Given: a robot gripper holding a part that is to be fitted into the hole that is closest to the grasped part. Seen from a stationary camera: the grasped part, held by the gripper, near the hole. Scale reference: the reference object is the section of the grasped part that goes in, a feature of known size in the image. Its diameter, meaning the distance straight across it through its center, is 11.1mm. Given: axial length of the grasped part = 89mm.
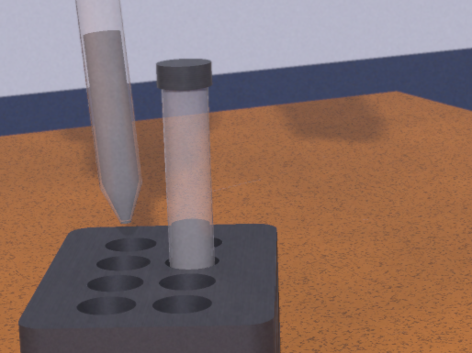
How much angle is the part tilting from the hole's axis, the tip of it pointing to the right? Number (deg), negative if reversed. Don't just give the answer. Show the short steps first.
Tip at [125, 222]
50 mm back along its center line: [101, 29]
If it were straight, that would be at [115, 28]
The difference has a component of 14.4 px to the left
At about 4.01 px/mm, that's 14.4 / 4.01 = 3.6 mm
Its tail end leans asin(3.6 / 50) = 4° that way, so its tip points to the right
Final answer: 4
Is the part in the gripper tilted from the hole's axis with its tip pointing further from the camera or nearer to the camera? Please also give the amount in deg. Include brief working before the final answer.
Tip at [125, 222]
50 mm back along its center line: [101, 29]
If it were straight, that would be at [115, 28]
The difference has a component of 0.2 px further from the camera
At about 0.47 px/mm, that's 0.2 / 0.47 = 0.4 mm
Its tail end leans asin(0.4 / 50) = 0° that way
Final answer: 0 deg
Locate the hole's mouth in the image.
[130, 244]
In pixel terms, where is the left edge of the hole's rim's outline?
[104, 245]
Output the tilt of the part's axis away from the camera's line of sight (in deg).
76 deg
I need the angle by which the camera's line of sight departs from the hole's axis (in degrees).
75 deg
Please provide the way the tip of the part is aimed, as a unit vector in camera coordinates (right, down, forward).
[0.11, 0.97, 0.19]
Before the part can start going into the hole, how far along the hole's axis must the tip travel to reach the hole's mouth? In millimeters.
6.1 mm
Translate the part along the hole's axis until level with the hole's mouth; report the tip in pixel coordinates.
[126, 245]
